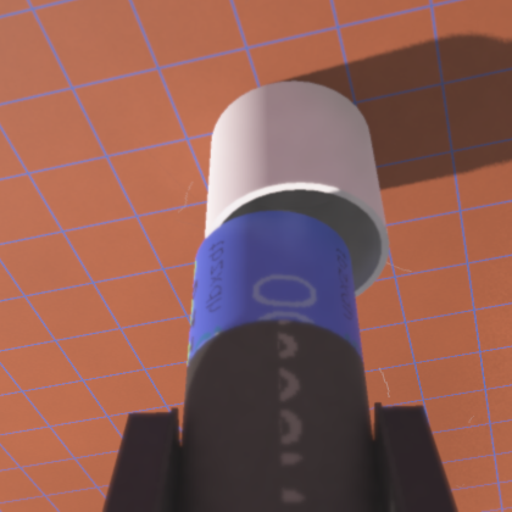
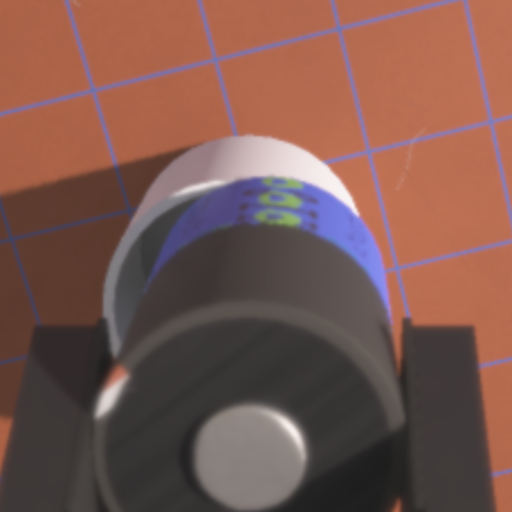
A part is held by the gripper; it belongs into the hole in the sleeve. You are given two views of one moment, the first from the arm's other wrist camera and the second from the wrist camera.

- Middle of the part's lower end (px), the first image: (273, 266)
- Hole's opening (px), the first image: (297, 253)
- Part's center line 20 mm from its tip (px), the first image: (275, 364)
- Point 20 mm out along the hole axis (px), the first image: (302, 350)
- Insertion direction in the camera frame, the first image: [-0.04, -0.65, 0.76]
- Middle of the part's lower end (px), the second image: (270, 287)
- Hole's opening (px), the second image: (236, 311)
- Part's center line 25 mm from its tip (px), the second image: (261, 357)
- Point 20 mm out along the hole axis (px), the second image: (225, 367)
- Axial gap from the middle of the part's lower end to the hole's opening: 0.2 mm
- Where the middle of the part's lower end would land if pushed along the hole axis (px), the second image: (270, 287)
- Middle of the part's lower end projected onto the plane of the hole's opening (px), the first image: (273, 265)
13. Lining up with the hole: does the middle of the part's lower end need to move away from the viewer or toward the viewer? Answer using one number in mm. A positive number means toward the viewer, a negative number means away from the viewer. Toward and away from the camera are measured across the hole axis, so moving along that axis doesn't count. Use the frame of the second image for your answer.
-3.5
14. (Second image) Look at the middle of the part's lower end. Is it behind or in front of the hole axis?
In front
